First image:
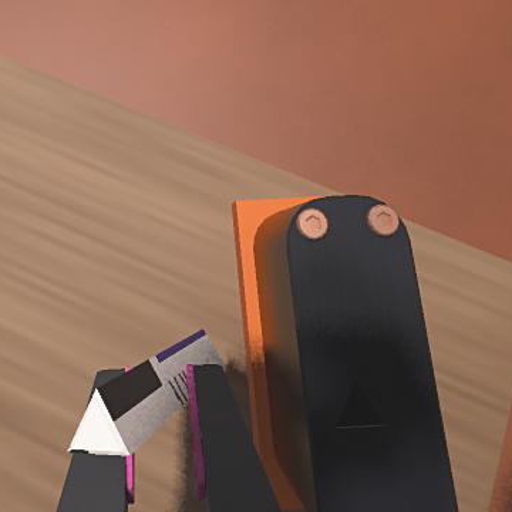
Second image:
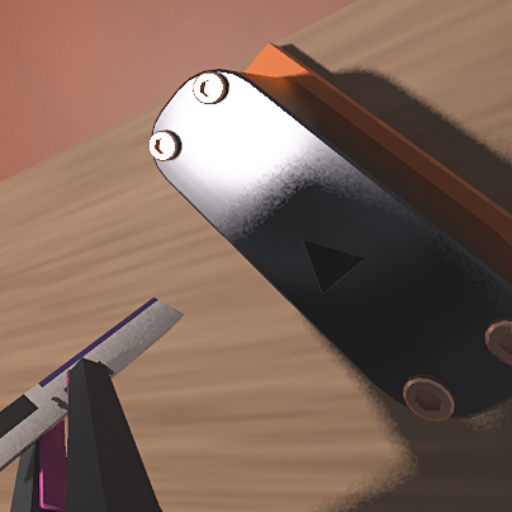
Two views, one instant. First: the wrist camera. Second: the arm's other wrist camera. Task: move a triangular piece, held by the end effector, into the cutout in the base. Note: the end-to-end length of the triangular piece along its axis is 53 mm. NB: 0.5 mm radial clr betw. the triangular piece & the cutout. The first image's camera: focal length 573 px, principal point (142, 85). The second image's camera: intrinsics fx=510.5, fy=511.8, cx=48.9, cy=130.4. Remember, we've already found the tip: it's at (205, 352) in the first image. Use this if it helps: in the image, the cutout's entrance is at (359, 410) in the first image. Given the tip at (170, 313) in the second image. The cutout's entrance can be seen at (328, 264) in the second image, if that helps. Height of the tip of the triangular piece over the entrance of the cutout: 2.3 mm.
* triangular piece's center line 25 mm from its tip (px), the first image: (168, 379)
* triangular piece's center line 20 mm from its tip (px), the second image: (100, 369)
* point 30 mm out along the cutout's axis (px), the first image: (435, 466)

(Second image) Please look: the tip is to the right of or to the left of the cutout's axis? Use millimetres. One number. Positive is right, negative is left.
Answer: -27

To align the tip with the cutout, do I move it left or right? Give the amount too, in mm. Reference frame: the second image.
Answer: right, 27 mm
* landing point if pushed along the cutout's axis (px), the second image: (175, 309)
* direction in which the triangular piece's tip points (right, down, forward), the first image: [0.32, 0.26, 0.91]
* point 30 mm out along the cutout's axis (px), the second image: (280, 325)

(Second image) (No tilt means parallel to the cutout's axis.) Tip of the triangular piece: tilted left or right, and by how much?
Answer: Right by 11°

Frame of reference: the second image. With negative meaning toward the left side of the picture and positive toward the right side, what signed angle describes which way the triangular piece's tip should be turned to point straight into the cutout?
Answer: -11°

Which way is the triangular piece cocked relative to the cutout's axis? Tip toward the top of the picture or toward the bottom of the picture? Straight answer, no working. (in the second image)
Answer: up

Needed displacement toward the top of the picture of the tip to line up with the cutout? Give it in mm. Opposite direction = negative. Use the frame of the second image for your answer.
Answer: +14

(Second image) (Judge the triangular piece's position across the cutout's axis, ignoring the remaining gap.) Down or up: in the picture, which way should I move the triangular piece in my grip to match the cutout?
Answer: up
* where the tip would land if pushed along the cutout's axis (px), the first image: (204, 350)

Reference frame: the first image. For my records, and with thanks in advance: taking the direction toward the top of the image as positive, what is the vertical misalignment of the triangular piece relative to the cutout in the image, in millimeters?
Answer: +10 mm
